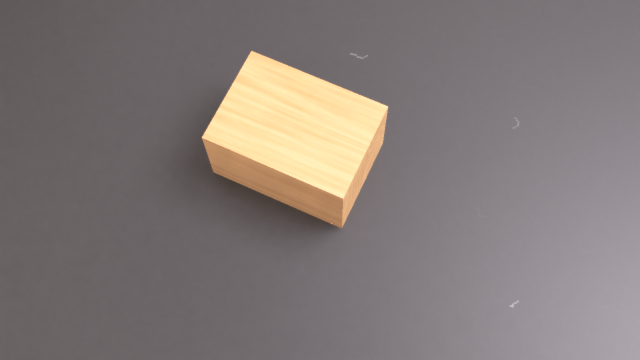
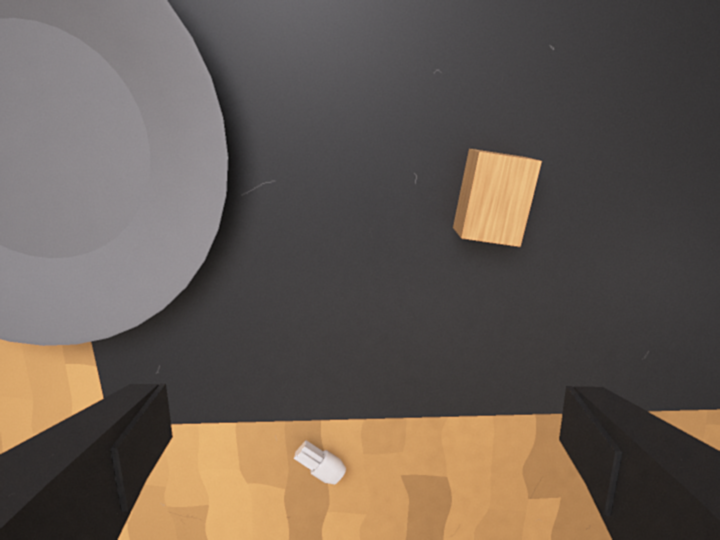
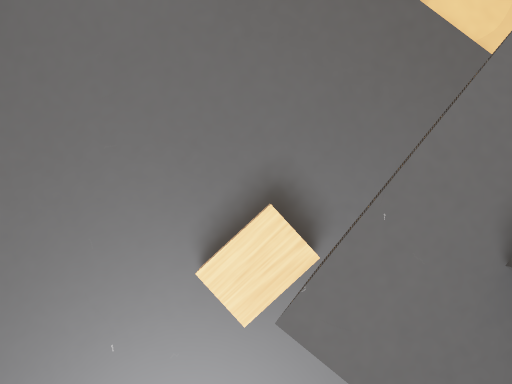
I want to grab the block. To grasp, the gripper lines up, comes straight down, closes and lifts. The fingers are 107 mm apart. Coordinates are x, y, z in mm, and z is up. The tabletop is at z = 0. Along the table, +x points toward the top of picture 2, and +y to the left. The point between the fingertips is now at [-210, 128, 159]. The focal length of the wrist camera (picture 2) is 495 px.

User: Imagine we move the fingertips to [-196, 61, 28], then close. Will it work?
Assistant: No.

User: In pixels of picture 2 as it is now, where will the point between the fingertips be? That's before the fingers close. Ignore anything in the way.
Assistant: [494, 244]

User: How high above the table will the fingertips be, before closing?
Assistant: 28 mm

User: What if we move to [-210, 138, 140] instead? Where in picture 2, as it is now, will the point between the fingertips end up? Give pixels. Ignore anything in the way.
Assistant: [330, 376]

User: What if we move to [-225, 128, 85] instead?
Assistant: [365, 342]
